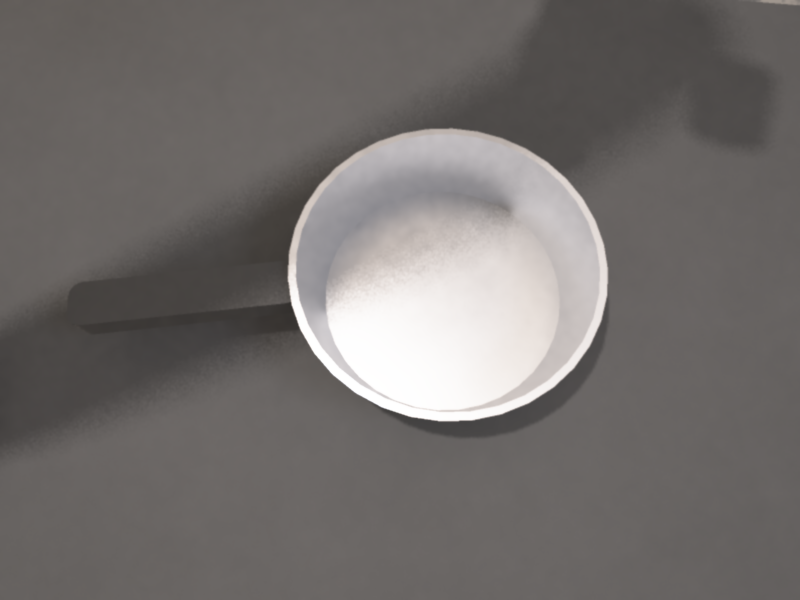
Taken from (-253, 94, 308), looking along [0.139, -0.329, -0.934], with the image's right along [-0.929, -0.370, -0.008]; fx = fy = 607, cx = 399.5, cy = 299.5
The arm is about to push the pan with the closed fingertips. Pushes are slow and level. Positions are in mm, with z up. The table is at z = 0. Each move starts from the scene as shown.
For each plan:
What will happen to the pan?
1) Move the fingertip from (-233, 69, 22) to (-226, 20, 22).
It slides along with almost no turn.
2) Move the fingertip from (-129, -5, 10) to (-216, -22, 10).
It slides along with almost no turn.
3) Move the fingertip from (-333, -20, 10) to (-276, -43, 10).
It slides, and turns counterclockwise by about 10° (seen from above).
